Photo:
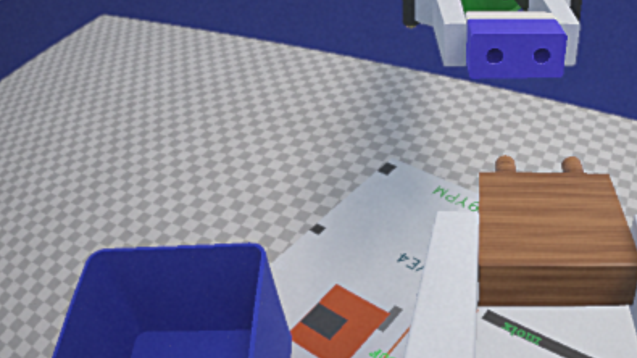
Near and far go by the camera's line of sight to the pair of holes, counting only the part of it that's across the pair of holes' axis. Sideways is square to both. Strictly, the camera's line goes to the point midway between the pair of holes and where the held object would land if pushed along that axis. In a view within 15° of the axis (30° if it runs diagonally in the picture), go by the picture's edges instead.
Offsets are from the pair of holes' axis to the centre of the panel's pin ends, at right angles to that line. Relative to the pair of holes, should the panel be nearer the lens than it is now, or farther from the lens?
Farther

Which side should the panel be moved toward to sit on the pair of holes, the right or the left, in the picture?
right

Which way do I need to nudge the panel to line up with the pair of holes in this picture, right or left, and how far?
Right, 6 mm

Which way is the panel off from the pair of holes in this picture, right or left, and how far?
Left, 6 mm

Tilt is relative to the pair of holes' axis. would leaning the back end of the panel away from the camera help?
yes

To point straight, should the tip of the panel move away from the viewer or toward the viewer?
toward

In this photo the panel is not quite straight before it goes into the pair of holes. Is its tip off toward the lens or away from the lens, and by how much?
Away from the lens, 9°

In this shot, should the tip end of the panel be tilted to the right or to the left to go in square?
It should be tilted to the left.
